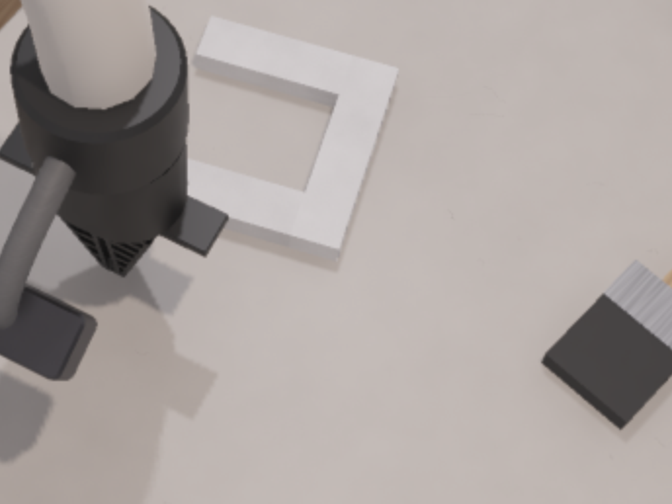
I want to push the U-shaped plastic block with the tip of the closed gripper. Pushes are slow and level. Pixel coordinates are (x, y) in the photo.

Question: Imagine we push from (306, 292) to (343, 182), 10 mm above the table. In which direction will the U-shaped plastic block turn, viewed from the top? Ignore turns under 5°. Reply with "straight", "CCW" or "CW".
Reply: CCW
